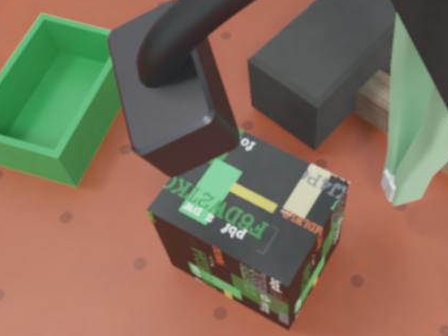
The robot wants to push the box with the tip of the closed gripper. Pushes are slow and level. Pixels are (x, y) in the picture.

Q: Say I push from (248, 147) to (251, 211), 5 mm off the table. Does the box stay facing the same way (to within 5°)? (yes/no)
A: no
